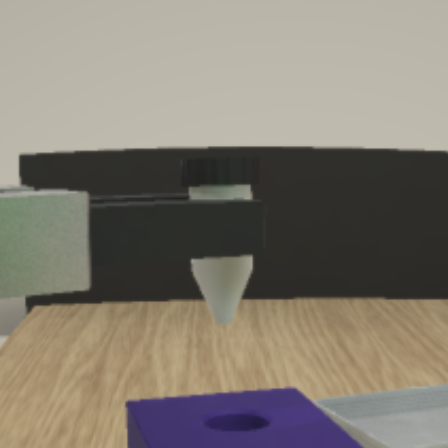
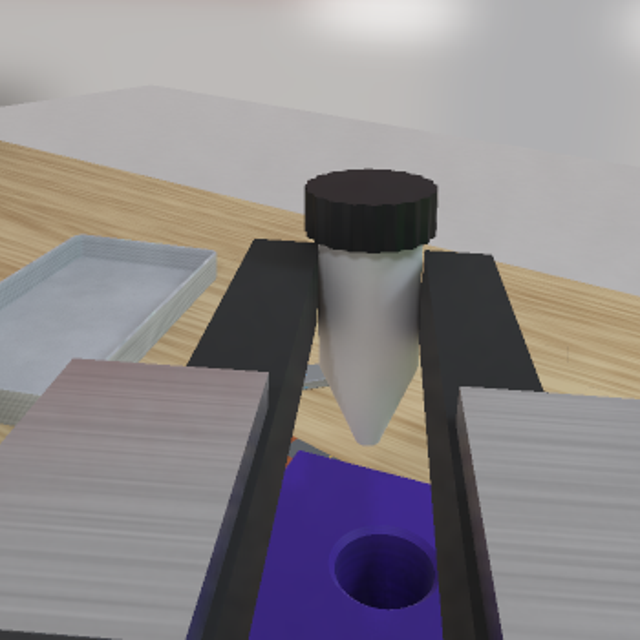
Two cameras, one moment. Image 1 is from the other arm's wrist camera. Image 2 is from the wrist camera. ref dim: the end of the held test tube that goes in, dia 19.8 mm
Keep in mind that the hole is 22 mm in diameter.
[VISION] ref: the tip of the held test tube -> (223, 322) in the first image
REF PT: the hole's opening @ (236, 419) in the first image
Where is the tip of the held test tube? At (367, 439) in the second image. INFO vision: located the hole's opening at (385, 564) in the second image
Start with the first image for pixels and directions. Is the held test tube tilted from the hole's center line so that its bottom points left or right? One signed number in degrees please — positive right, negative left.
1.2
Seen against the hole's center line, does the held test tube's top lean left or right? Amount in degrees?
Left, 1.2 deg
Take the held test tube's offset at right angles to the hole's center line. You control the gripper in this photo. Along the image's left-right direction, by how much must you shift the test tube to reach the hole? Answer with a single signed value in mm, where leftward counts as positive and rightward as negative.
-4.0 mm
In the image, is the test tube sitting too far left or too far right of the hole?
Left
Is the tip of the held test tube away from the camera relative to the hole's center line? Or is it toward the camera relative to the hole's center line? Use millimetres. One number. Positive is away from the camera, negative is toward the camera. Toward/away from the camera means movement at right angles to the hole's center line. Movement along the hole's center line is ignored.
4.2
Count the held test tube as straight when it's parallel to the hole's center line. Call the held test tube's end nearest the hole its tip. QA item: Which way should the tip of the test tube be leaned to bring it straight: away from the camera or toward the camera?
The tip should be leaned 2.4° away from the camera.
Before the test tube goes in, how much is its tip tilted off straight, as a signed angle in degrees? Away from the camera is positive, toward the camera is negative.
-2.4°
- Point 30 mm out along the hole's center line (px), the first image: (236, 332)
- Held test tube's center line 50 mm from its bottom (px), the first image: (219, 170)
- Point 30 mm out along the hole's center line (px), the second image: (394, 446)
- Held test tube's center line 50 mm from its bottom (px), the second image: (370, 206)
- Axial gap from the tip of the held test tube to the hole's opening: 32.3 mm
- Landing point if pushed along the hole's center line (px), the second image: (358, 567)
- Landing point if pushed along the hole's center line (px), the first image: (224, 416)
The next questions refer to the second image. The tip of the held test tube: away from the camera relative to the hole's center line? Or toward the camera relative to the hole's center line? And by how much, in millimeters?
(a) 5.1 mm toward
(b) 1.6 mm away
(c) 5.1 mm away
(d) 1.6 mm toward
d
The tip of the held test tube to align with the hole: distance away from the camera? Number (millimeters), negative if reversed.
1.6
